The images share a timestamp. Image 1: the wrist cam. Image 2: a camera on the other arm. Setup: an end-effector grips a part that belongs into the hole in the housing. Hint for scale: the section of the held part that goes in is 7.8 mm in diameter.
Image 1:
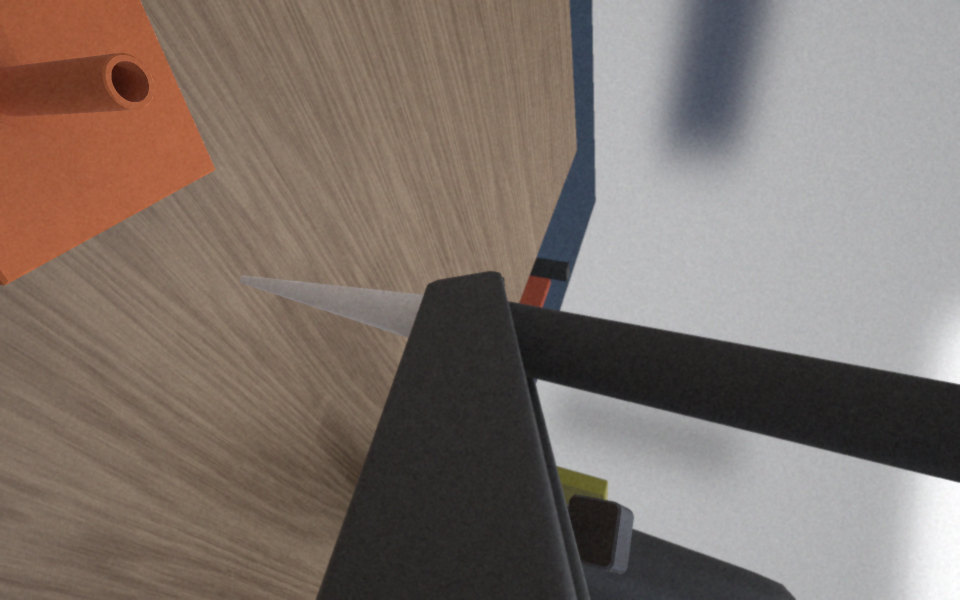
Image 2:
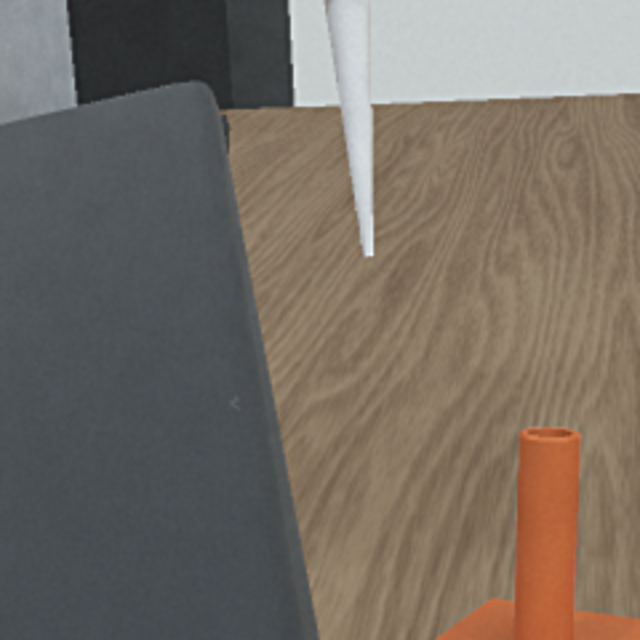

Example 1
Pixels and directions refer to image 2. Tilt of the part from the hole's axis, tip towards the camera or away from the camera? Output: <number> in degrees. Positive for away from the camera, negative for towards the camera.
0

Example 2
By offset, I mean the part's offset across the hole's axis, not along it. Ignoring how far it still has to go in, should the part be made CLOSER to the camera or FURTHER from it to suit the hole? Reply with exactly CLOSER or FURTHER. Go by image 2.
FURTHER

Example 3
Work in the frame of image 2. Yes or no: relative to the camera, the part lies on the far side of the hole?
No
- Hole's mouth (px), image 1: (130, 81)
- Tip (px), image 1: (243, 279)
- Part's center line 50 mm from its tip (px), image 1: (471, 328)
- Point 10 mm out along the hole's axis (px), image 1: (163, 78)
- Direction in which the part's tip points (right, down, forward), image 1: [-0.88, -0.16, 0.44]
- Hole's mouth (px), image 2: (549, 432)
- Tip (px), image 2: (368, 256)
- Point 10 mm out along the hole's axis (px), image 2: (551, 379)
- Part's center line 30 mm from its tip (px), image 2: (352, 70)
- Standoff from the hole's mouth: 34.5 mm
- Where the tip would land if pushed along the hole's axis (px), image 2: (368, 457)
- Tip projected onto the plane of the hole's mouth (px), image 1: (125, 266)
